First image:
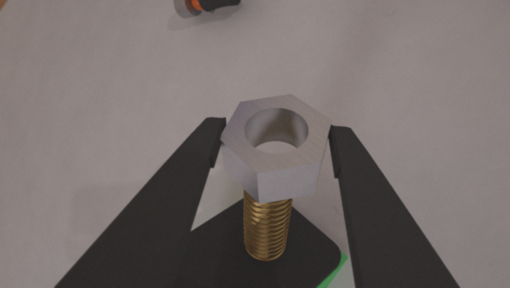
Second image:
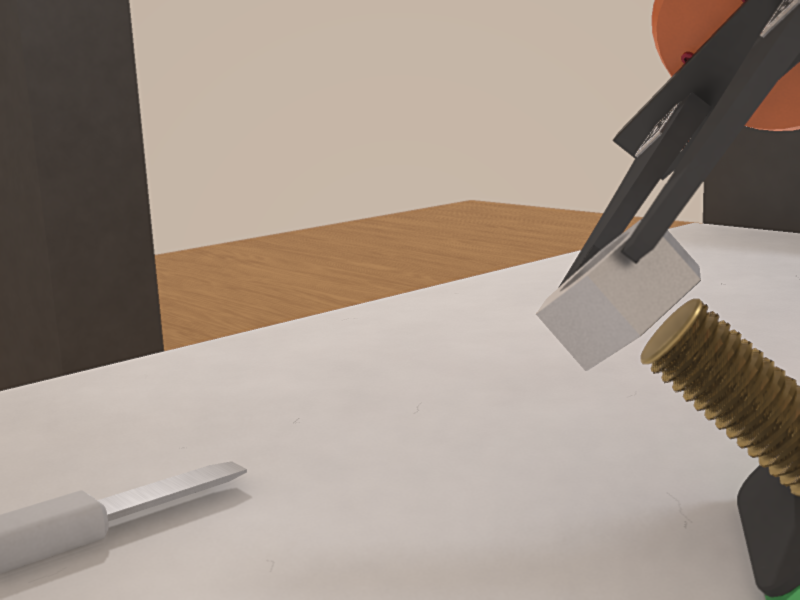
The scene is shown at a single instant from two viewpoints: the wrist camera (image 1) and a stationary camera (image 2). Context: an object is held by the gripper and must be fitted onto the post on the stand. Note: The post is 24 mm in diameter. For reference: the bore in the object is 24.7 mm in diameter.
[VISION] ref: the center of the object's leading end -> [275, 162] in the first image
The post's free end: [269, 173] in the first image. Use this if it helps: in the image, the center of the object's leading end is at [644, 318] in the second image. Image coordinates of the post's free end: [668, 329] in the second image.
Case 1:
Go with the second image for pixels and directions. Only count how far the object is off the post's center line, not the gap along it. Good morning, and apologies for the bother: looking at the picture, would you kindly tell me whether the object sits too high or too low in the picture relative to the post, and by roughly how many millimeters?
Too low, by 2.0 mm

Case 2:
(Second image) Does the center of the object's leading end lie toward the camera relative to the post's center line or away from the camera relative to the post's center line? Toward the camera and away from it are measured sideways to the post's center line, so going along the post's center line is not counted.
away

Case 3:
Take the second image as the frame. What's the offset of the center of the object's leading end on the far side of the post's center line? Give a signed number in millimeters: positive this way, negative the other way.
1.4

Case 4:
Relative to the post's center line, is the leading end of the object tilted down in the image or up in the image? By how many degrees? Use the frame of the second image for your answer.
down, 8.2 deg

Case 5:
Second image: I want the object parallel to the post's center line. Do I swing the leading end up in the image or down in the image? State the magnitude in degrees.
up, 8.2 deg

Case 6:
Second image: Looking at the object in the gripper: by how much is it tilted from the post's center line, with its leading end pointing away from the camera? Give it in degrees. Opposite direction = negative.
-2.5

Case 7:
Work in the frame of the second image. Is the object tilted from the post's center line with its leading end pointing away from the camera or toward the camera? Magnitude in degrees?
toward, 2.5 deg
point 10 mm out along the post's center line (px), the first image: [270, 157]
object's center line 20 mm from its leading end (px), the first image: [276, 129]
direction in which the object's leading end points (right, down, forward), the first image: [0.05, 0.66, 0.75]
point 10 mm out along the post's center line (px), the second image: [639, 305]
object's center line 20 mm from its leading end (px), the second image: [595, 263]
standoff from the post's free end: 6.5 mm
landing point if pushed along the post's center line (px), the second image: [662, 334]
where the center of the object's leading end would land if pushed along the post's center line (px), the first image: [274, 172]

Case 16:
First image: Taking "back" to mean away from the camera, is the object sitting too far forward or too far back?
too far back
